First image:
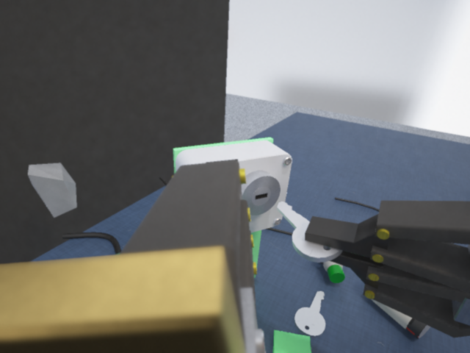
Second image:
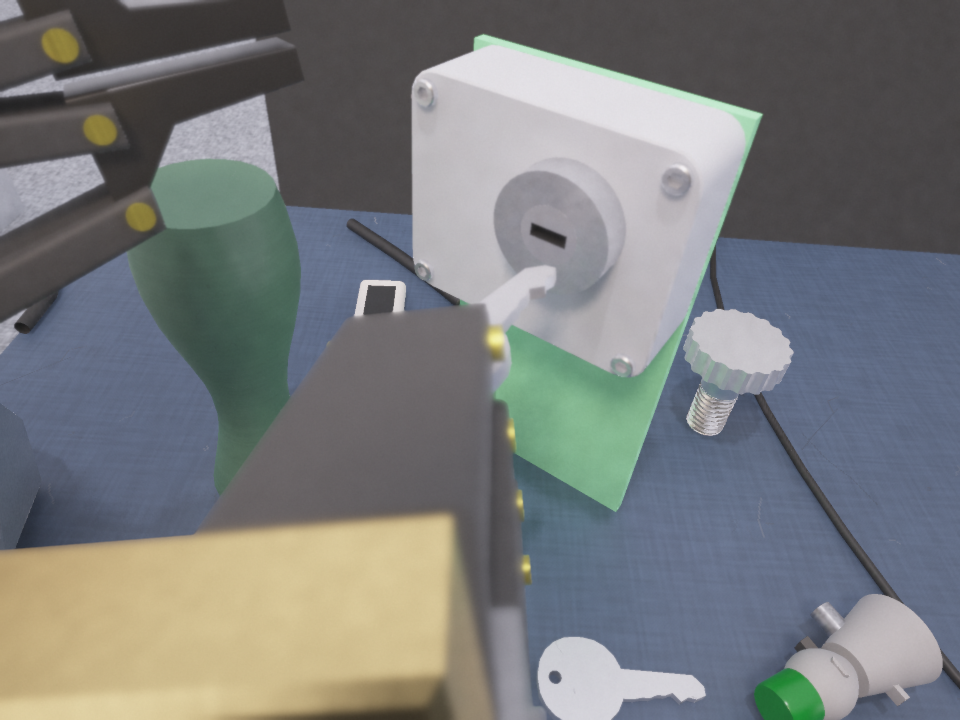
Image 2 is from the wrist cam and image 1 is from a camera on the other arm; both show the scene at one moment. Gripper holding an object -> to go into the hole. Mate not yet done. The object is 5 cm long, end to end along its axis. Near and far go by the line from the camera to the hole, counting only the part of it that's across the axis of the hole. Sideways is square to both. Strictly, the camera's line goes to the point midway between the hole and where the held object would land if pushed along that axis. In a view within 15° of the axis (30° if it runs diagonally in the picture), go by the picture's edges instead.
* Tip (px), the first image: (280, 203)
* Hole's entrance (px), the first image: (261, 196)
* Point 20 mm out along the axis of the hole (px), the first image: (277, 212)
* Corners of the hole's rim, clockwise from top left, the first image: (255, 195), (267, 192), (267, 197), (254, 199)
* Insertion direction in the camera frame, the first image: [-0.43, -0.45, 0.78]
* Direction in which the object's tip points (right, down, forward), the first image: [-0.39, -0.46, 0.80]
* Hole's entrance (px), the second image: (548, 235)
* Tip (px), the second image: (550, 272)
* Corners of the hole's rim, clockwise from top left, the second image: (531, 222), (567, 236), (564, 249), (529, 234)
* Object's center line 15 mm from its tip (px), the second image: (509, 304)
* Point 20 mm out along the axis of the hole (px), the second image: (499, 274)
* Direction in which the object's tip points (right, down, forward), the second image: [0.61, -0.51, 0.61]
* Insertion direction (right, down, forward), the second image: [0.58, -0.52, 0.63]
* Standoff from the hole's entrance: 11.7 mm
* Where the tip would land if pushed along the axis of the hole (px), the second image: (577, 249)
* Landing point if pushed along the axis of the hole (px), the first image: (271, 194)
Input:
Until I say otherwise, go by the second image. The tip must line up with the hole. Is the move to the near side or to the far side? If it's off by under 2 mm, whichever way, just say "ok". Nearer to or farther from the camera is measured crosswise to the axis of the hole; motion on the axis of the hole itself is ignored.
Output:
Far side
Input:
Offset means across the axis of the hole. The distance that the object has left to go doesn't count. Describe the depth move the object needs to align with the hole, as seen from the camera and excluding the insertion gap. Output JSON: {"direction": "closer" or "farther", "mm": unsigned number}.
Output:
{"direction": "farther", "mm": 4.0}
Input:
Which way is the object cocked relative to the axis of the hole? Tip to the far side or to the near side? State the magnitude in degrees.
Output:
1° to the near side
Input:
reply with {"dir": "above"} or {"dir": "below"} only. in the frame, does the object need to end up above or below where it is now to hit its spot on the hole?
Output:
{"dir": "above"}
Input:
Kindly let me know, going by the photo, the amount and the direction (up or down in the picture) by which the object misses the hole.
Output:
Down, 6.5 mm
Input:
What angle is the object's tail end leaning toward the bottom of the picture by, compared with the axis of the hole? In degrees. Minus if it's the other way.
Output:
-2
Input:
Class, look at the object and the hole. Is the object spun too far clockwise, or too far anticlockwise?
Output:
anticlockwise
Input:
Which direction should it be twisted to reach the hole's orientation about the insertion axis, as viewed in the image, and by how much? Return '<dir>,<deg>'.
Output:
clockwise,13
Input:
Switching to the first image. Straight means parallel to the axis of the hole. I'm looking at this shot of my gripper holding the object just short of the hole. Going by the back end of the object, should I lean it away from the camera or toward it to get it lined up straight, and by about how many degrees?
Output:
Away from the camera, 2°
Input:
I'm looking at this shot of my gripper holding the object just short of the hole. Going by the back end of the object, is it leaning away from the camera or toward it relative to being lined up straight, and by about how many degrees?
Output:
Toward the camera, 2°
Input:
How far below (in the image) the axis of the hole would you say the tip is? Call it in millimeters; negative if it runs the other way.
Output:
-5.3
